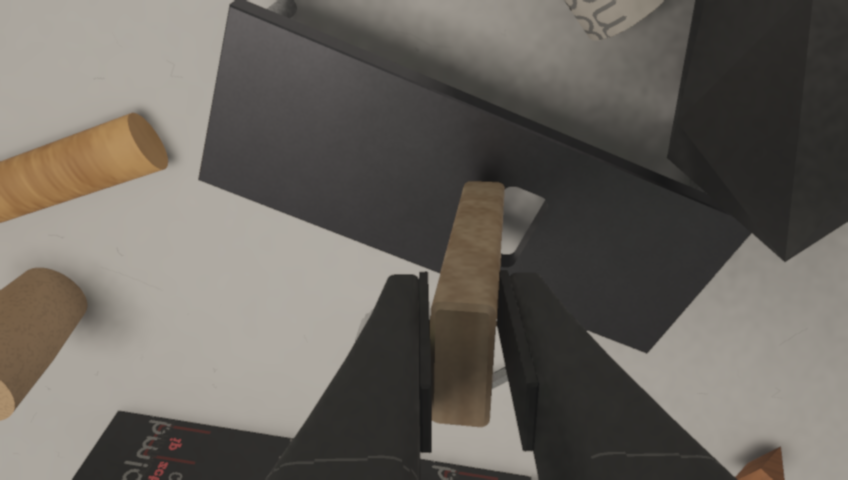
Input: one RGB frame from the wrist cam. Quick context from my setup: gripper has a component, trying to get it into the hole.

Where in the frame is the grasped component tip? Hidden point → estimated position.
x=482, y=224
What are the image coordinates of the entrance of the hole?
x=509, y=228
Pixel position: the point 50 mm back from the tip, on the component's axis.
x=465, y=336
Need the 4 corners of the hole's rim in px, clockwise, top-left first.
x=507, y=183, x=551, y=201, x=510, y=270, x=469, y=254
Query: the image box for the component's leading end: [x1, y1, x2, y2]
[465, 183, 501, 262]
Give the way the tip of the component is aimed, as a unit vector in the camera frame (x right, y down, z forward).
[0.13, -0.37, 0.92]
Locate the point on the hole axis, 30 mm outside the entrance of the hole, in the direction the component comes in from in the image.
x=504, y=310
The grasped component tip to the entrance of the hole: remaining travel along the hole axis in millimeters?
8.3 mm
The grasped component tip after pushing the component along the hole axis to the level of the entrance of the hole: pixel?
x=485, y=204
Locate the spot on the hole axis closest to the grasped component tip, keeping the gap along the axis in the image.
x=507, y=249
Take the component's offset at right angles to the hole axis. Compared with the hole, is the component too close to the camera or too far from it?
Too close
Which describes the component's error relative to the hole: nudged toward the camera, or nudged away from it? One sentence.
It's nudged toward the camera.
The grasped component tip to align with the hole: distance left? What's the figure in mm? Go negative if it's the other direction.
-6.2
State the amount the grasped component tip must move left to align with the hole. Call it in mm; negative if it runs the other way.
-6.2
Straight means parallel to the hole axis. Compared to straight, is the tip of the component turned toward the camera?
No
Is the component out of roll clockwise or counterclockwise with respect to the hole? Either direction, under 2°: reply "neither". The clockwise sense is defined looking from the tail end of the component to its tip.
counterclockwise
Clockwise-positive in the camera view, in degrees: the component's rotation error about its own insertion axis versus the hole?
-21.9°
